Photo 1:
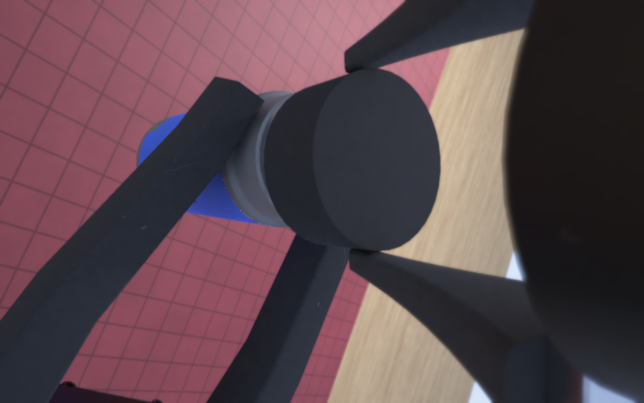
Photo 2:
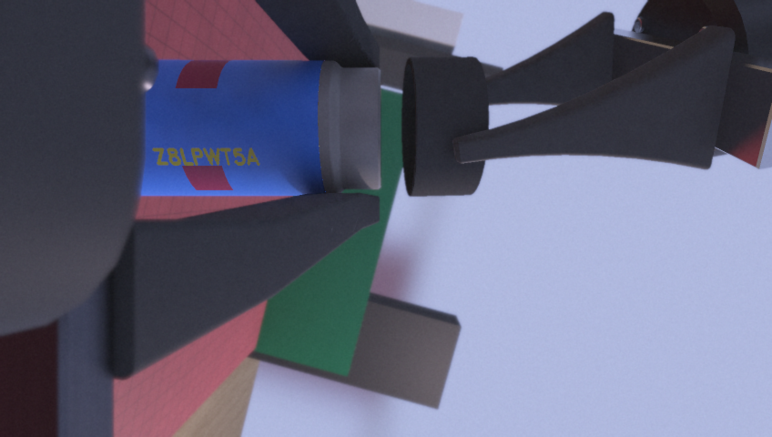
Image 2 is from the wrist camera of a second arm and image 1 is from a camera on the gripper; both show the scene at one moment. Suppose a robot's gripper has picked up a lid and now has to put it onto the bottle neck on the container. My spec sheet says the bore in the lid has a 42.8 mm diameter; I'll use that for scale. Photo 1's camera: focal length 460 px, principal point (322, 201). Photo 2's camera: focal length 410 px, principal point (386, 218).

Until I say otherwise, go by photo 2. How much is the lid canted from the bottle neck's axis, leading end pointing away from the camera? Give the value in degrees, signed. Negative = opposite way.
-3
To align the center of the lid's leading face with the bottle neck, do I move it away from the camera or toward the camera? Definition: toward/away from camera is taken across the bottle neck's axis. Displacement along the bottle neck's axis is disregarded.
Away
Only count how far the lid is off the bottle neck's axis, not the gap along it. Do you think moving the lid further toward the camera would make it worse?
Yes
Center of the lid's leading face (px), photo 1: (331, 165)
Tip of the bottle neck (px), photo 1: (314, 158)
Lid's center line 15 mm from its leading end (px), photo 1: (366, 162)
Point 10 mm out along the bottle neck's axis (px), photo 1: (335, 157)
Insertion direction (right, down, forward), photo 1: [-0.63, -0.05, 0.78]
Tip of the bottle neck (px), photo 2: (380, 130)
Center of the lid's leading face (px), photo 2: (407, 129)
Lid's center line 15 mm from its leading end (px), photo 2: (450, 128)
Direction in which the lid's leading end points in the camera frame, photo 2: [-1.00, 0.03, -0.05]
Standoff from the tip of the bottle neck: 0.9 cm
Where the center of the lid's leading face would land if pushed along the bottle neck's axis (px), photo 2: (380, 129)
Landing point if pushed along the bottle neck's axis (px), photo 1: (311, 166)
